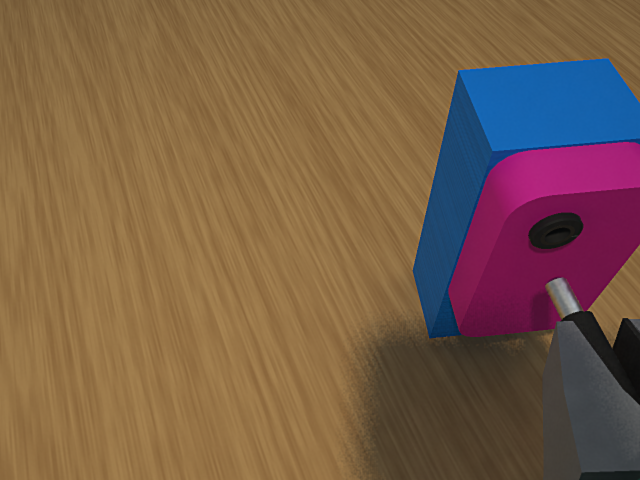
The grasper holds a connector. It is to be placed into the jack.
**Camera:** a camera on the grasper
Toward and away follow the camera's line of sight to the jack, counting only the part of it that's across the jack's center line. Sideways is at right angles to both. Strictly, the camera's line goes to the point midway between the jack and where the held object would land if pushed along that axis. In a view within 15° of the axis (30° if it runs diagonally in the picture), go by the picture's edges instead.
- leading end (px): [554, 280]
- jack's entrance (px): [557, 235]
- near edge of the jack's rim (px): [554, 229]
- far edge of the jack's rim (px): [559, 241]
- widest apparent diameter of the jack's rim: 27 px
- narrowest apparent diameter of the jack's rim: 13 px
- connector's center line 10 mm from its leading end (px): [572, 315]
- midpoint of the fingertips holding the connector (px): [590, 346]
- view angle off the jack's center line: 60°
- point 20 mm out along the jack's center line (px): [590, 306]
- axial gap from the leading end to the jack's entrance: 7.3 mm
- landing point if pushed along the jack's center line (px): [543, 256]
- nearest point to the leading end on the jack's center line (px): [568, 259]
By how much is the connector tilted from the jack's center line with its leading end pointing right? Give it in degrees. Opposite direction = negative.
-4
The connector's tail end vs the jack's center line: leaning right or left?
right
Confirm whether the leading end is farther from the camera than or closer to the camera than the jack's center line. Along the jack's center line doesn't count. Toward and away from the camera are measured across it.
farther
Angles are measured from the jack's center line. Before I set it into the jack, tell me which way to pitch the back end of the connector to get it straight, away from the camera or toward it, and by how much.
Toward the camera by 5°
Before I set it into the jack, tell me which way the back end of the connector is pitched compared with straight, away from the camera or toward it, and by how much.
Away from the camera by 5°
